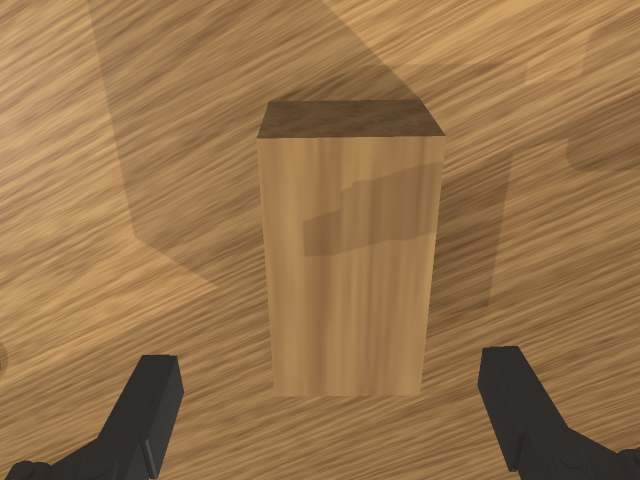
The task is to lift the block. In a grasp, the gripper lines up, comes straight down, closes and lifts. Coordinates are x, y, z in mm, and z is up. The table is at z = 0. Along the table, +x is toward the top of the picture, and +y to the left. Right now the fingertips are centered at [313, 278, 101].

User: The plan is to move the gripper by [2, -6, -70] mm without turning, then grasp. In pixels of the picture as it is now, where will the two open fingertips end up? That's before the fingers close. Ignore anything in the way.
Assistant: [236, 243] and [445, 237]

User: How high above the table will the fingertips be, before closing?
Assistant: 30 mm

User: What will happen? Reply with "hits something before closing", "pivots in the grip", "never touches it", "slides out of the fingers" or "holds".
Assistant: holds
